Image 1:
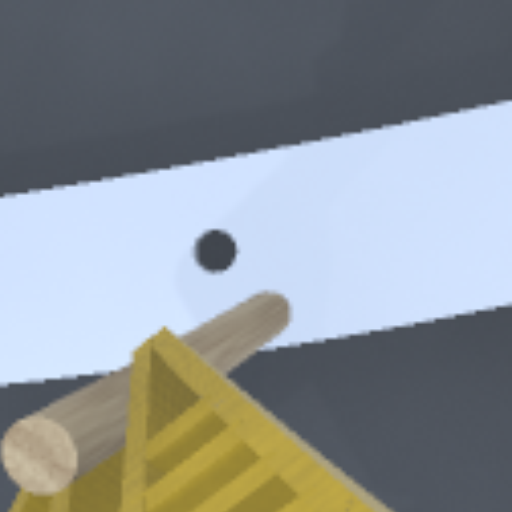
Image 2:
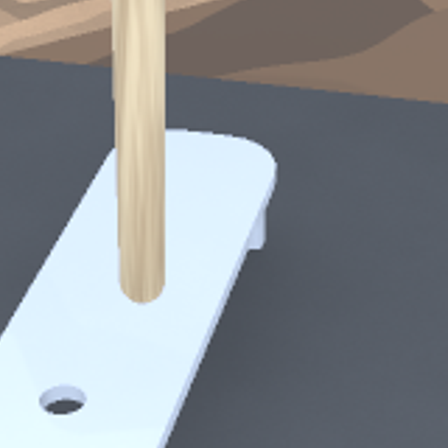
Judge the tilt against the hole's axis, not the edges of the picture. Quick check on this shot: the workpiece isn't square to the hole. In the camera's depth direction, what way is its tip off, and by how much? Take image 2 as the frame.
Away from the camera, 7.8°
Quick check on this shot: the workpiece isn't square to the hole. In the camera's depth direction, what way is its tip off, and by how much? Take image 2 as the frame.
Away from the camera, 7.8°
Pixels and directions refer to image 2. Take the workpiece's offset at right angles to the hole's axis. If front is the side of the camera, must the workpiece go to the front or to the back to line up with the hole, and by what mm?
To the front, 4.4 mm.
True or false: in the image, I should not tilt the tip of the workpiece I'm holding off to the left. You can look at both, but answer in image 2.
True
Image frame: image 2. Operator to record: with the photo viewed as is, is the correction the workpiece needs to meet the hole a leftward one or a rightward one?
Leftward
